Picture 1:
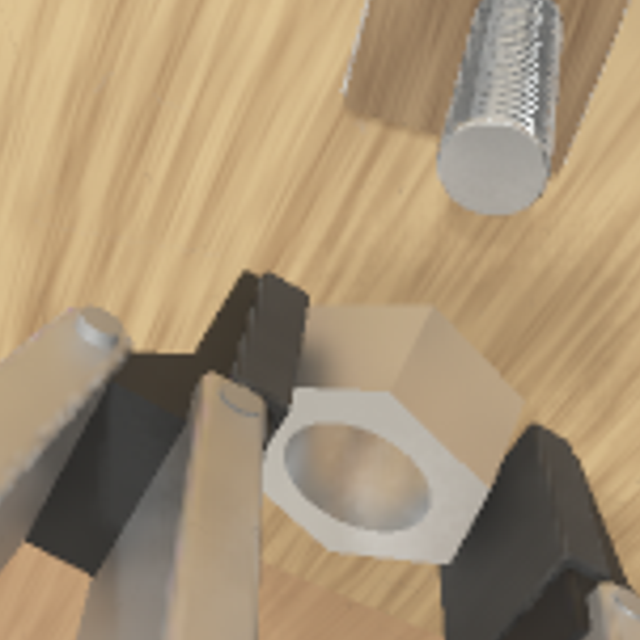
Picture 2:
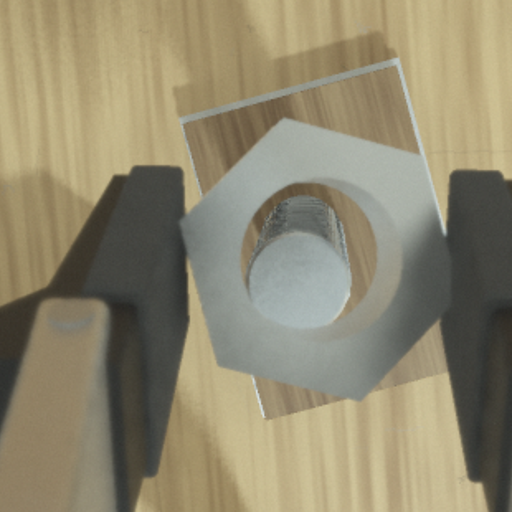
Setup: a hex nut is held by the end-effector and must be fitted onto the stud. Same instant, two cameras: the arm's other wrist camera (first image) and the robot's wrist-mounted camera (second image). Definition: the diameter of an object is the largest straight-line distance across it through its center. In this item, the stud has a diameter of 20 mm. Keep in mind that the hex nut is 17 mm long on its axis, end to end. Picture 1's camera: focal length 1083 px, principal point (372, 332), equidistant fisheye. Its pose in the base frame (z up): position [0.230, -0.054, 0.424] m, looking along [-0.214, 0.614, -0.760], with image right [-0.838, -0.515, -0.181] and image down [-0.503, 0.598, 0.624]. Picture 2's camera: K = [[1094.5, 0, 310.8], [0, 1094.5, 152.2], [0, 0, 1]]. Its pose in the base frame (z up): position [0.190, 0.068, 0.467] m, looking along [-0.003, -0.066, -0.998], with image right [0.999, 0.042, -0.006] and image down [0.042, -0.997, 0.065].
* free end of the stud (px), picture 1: (492, 170)
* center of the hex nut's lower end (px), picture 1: (399, 393)
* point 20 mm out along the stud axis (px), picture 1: (480, 235)
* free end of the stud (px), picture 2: (298, 284)
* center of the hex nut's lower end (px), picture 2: (305, 254)
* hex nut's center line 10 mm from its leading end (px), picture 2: (314, 257)
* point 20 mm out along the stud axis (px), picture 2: (295, 306)
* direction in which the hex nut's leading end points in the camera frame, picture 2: [-0.13, 0.06, 0.99]
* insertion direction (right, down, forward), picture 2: [0.01, -0.07, 1.00]
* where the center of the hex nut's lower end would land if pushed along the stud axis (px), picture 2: (308, 214)
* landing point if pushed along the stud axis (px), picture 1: (443, 216)

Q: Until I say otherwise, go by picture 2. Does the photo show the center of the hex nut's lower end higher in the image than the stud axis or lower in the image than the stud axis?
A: higher

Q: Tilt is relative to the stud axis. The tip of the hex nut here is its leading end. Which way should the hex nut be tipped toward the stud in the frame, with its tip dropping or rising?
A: rising

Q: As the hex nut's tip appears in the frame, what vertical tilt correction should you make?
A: Tip tilted up

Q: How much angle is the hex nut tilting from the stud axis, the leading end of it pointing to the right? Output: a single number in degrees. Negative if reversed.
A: -8

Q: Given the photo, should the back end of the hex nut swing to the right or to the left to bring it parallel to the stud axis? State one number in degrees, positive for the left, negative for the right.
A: +8
